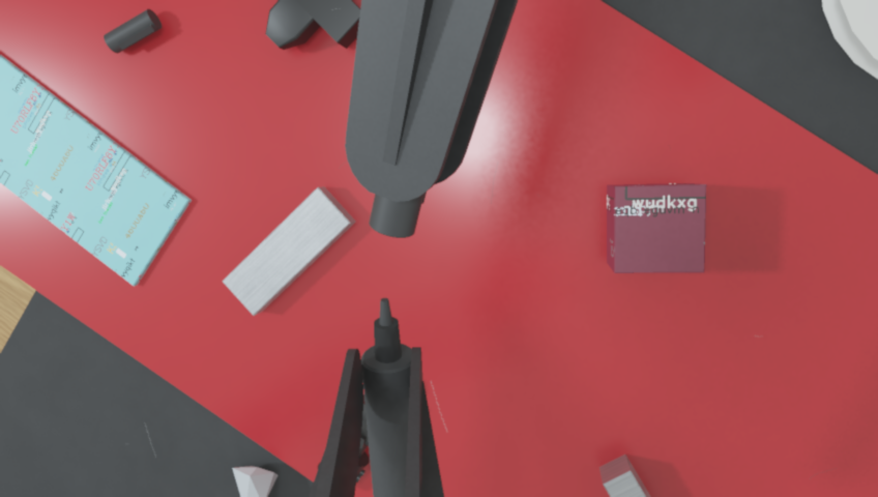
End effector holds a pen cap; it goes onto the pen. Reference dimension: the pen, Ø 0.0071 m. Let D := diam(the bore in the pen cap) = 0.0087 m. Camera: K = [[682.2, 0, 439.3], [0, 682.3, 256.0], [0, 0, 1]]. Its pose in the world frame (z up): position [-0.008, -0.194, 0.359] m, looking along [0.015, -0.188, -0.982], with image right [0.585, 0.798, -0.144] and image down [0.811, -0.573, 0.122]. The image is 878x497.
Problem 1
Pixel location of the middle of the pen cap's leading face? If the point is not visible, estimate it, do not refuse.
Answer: (391,228)
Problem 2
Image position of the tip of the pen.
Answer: (384,299)
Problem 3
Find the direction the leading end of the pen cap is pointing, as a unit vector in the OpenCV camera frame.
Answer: [-0.24, 0.89, 0.40]
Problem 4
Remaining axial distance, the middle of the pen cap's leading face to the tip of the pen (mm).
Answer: 20 mm
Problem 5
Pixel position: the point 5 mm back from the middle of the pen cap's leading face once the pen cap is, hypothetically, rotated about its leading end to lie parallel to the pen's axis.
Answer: (390,208)
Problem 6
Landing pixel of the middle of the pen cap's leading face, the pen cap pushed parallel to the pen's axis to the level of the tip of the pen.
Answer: (395,300)
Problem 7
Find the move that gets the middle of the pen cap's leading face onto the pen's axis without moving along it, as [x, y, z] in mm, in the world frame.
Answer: [-1.9, -2.3, -0.2]
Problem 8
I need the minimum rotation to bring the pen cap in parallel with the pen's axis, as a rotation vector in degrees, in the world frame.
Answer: [6, 0, 14]
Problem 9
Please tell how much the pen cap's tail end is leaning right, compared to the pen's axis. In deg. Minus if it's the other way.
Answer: 15
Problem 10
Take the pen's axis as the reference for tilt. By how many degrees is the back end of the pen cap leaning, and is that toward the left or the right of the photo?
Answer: 15°, toward the right.
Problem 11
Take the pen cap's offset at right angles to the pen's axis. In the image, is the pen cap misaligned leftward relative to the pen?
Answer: No
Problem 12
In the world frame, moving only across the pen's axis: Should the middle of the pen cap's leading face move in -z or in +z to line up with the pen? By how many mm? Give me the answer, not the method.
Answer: 0 mm
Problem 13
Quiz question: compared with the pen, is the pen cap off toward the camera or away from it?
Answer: Toward it
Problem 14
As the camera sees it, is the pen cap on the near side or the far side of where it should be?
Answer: the near side
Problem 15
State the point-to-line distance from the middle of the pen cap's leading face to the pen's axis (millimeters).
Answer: 3 mm
